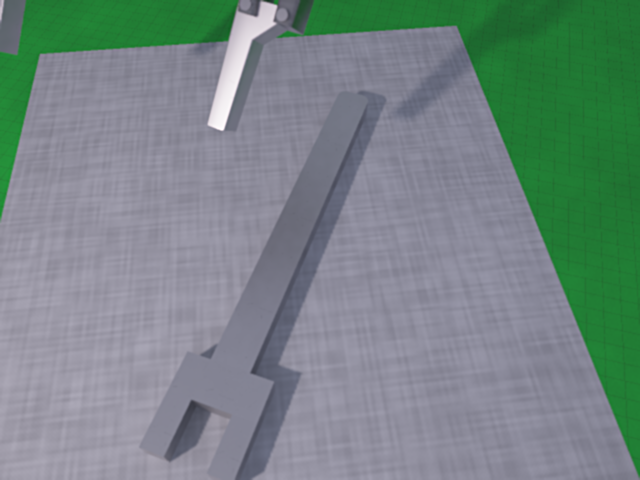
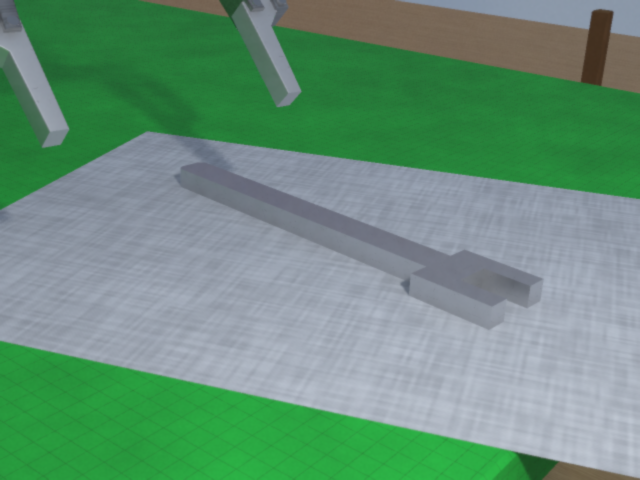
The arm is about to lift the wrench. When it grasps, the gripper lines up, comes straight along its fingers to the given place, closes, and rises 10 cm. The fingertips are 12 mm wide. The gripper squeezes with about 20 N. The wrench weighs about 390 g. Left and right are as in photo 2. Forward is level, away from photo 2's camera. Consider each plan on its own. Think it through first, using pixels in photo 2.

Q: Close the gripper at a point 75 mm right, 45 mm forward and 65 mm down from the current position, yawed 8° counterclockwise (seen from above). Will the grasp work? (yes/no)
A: Open fingertips: (277, 259) and (414, 203)
Their height above the table: 9 mm
Way in: clear.
The fingers overlap it by 8 mm from their tips.
Width at the pads: 18 mm
Once gripped, the pads press on it head-on.
Weight: about 390 g
Center of mass: (343, 234)
The pads can hold that.
Answer: yes

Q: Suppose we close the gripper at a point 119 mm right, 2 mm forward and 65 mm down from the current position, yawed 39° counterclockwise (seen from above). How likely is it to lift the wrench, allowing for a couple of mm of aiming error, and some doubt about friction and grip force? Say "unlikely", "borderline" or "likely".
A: Open fingertips: (447, 324) and (455, 226)
Their height above the table: 10 mm
Way in: clear.
The fingers overlap it by 7 mm from their tips.
They meet a corner or a slope.
That's too steep for friction to hold.
Answer: unlikely
